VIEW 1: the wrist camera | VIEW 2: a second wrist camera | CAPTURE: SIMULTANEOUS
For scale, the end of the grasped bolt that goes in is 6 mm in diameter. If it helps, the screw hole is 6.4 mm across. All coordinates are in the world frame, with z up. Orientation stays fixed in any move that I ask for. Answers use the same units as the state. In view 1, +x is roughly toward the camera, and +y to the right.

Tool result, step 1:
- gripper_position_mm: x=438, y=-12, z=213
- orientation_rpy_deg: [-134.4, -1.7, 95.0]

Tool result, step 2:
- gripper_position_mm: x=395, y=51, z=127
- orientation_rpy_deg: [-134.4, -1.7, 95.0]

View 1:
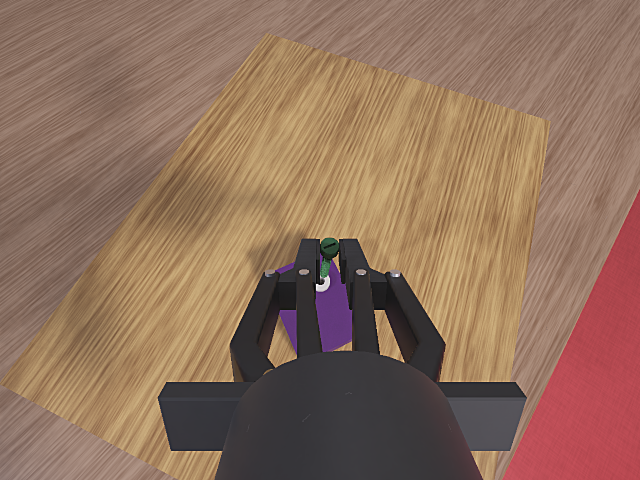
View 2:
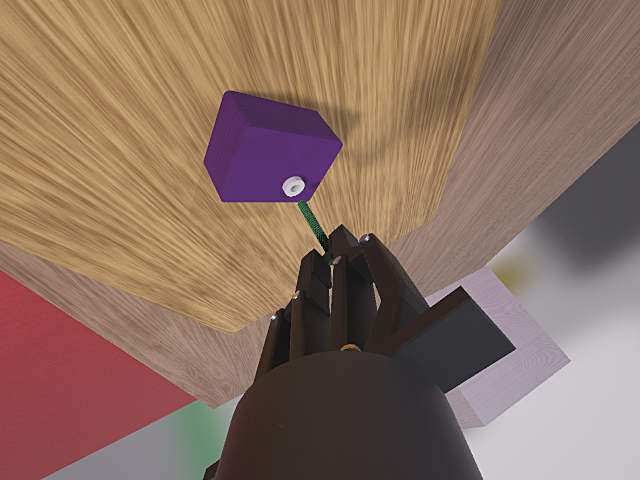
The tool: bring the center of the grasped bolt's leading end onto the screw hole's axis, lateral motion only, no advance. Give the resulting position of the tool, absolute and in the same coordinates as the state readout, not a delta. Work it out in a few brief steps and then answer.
Now at x=395, y=51, z=127
Move by x=2, y=-2, z=0
x: 395 + 2 = 397
y: 51 - 2 = 49
z: 127 + 0 = 127
Answer: x=397, y=49, z=127
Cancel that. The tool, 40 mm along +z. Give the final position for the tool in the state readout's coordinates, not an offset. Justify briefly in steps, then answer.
Now at x=395, y=51, z=127
Move by x=0, y=0, z=40
x: 395 + 0 = 395
y: 51 + 0 = 51
z: 127 + 40 = 167
Answer: x=395, y=51, z=167
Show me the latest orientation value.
[-134.4, -1.7, 95.0]
